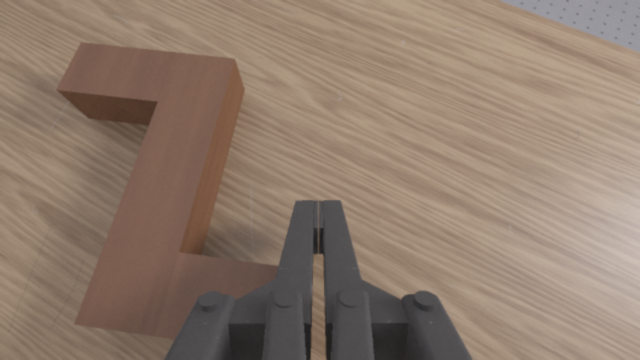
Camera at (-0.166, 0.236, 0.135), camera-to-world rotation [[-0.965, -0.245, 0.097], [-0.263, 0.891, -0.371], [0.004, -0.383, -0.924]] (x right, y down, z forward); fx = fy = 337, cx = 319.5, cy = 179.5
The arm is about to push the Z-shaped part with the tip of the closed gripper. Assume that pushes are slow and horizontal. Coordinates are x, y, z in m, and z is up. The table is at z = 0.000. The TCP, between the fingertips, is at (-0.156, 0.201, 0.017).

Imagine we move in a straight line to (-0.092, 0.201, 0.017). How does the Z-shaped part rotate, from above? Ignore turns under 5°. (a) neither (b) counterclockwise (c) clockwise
a

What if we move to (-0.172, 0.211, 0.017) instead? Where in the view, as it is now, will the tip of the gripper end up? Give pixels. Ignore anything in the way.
(354, 250)

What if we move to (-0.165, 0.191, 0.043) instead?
(353, 163)

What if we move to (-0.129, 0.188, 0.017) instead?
(258, 163)
